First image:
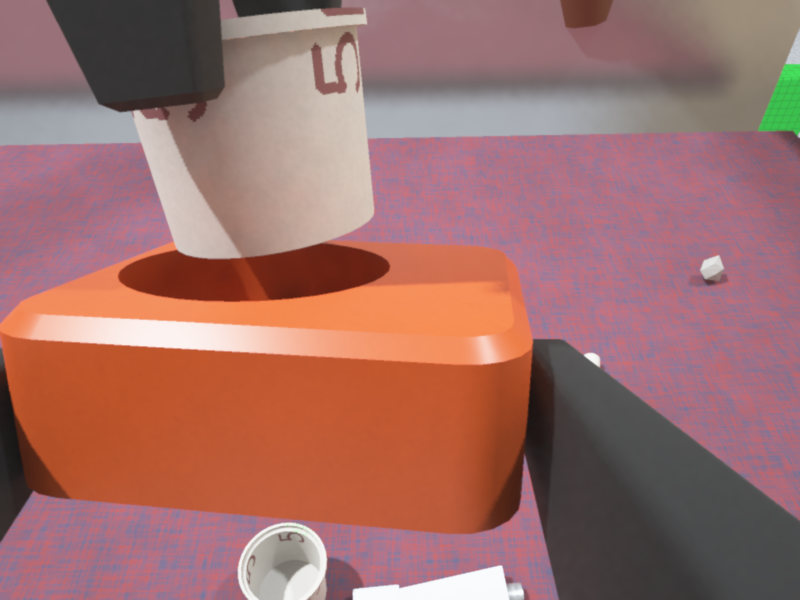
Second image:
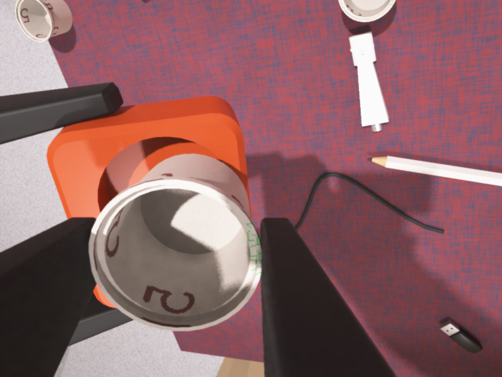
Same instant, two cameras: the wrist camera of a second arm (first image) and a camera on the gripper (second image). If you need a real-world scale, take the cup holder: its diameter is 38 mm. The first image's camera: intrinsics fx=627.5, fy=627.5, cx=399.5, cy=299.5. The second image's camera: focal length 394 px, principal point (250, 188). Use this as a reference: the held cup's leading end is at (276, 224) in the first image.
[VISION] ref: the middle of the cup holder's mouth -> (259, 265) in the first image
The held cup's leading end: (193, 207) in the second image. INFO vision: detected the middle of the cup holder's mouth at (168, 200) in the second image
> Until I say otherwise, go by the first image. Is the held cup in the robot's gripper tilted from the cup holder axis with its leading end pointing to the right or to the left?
Right
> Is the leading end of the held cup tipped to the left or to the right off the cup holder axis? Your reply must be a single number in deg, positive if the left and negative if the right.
-9
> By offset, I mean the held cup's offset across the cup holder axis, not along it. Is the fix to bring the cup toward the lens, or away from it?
Toward the lens, 6.3 mm.
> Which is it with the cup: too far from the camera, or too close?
Too far from the camera, 6.3 mm.
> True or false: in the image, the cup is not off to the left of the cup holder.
True
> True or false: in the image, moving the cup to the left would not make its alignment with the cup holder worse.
True
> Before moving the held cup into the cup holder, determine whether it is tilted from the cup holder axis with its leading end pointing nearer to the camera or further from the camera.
Further
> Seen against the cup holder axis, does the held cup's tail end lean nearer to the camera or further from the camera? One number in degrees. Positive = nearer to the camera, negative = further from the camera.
5
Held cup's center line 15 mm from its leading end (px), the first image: (256, 124)
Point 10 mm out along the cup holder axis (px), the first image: (256, 196)
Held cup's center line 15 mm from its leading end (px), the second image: (185, 232)
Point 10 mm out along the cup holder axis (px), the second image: (167, 219)
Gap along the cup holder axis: 4.9 mm
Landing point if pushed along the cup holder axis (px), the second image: (193, 198)
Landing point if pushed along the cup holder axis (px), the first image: (278, 255)
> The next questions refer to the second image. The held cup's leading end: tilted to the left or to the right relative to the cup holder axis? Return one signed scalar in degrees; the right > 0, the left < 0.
9
